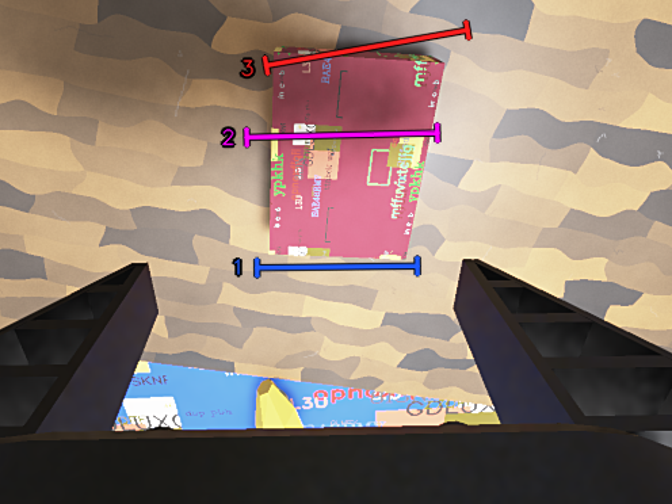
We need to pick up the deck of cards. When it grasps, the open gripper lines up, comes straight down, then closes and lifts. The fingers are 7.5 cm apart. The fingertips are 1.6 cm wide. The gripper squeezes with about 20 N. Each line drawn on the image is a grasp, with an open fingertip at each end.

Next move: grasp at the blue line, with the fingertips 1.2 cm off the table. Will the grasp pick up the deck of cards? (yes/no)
no
